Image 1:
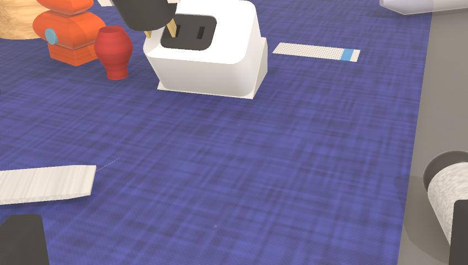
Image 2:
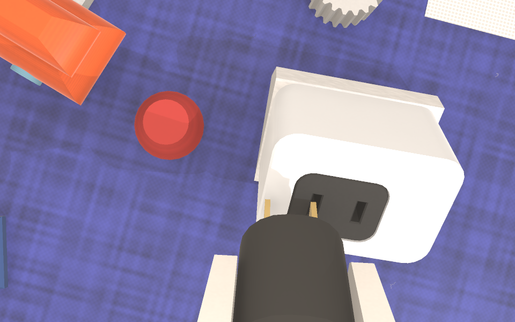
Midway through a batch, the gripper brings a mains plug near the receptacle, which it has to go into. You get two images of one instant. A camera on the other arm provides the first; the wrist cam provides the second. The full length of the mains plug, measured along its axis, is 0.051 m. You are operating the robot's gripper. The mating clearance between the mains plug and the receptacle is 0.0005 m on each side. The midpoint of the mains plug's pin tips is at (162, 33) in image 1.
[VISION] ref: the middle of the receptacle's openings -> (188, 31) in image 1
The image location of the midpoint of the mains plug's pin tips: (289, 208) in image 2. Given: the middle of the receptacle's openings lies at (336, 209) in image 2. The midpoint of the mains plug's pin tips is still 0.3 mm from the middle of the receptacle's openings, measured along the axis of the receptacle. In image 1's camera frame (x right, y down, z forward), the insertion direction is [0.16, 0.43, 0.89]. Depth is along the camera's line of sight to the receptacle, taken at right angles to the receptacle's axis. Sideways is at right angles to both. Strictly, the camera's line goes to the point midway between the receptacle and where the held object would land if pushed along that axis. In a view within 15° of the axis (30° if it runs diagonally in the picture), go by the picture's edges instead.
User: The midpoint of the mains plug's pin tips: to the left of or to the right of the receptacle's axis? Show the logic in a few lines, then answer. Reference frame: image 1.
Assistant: Tip at (162, 33), receptacle at (188, 31)
Gap along the axis ≈ 0.3 mm
Pushed straight in, it lands at (162, 33)
Its miss has a component of 24.4 px to the left
Scale that way ≈ 2.01 px/mm
Offset = 24.4 / 2.01 = 12.1 mm
Final answer: Left

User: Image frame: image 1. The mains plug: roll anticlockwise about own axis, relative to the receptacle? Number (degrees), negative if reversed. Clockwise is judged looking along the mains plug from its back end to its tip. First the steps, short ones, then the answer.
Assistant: Across its tip, its midline runs from (148, 33) to (176, 32)
Matched to the receptacle, that would run from (149, 32) to (175, 34)
So it's rolled about 8° anticlockwise
Final answer: +8

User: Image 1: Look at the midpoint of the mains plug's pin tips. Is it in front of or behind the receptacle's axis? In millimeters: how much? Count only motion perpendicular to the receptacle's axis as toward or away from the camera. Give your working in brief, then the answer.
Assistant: Image 1: tip at (162, 33), receptacle at (188, 31)
Image 2: tip at (289, 208), receptacle at (336, 209)
Let g be the gap along the axis, d the offset away from image 1's camera, and s the offset to the right in image 1
s ≈ -12.1 mm
In image 1 it looks 3.9 mm out along the axis: 0.65 g + 0.76 d + 0.03 s = 3.9
In image 2 it looks -1.9 mm out along the axis: 0.62 g - 0.76 d - 0.17 s = -1.9
Solving: g = 0.2 mm, d = 5.4 mm
Final answer: 5.4 mm behind

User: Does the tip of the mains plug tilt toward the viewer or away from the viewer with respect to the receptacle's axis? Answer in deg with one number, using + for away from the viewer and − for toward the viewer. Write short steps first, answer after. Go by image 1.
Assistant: Tip at (162, 33)
20 mm back along its center line: (149, 6)
If it were straight, that would be at (149, 6)
The difference has a component of 0.0 px toward the viewer
At about 1.62 px/mm, that's 0.0 / 1.62 = 0.0 mm
Its back end leans asin(0.0 / 20) = 0° that way
Final answer: 0
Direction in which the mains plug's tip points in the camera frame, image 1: [0.16, 0.43, 0.89]
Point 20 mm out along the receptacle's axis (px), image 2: (344, 259)
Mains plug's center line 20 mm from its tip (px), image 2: (290, 258)
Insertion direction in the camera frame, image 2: [0.04, -0.54, 0.84]
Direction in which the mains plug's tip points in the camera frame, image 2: [0.04, -0.54, 0.84]
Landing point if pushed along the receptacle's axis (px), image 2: (289, 208)

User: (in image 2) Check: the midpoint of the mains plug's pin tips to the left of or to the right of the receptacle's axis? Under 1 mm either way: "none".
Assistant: Left
